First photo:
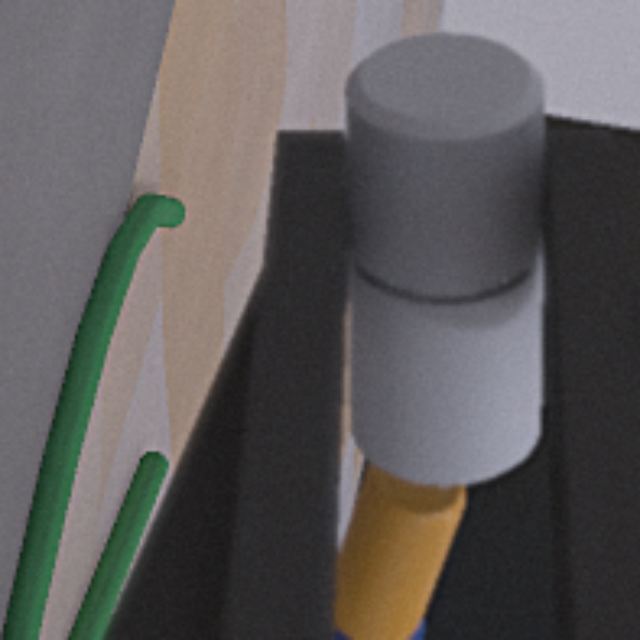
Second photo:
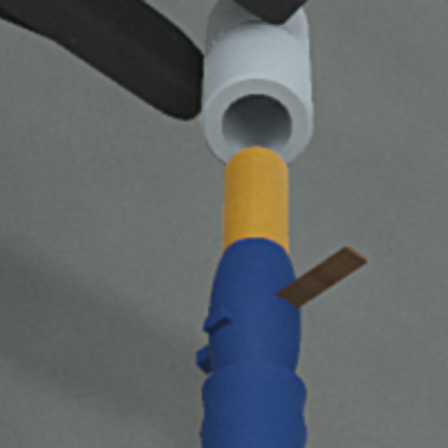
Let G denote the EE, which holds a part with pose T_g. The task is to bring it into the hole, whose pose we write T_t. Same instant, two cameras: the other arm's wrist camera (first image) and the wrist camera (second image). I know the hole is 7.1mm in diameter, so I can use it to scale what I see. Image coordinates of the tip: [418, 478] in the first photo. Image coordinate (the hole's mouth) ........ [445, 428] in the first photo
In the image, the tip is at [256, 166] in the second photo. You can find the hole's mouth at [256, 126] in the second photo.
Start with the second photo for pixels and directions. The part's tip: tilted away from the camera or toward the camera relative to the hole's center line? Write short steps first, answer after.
Tip at [256, 166]
30 mm back along its center line: [253, 411]
If it were straight, that would be at [255, 330]
The difference has a component of 90.7 px away from the camera
At about 9.63 px/mm, that's 90.7 / 9.63 = 9.4 mm
Its rear end leans asin(9.4 / 30) = 18° that way, so its tip points toward the camera
Answer: Toward
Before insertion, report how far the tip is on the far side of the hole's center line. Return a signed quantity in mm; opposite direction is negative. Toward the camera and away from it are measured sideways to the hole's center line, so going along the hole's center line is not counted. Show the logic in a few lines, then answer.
The second photo: tip at [256, 166], hole at [256, 126]
The first photo: tip at [418, 478], hole at [445, 428]
Let g be the gap along the axis, d the offset away from the second photo's camera, and s the offset to the right in the second photo
s ≈ -0.1 mm
In the second photo it looks 3.9 mm out along the axis: 0.45 g + 0.9 d = 3.9
In the first photo it looks 2.9 mm out along the axis: 0.8 g - 0.4 d - 0.45 s = 2.9
Solving: g = 4.6 mm, d = 2.0 mm
Answer: 2.0
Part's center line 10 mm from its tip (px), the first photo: [381, 581]
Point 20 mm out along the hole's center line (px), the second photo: [256, 224]
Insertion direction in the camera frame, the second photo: [0.01, -0.52, 0.85]
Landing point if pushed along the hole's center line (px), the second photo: [256, 144]
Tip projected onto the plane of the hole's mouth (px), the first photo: [418, 414]
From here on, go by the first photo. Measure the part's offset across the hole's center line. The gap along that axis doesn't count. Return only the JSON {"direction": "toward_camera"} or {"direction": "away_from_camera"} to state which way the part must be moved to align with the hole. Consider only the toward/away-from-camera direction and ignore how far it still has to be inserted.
{"direction": "toward_camera"}
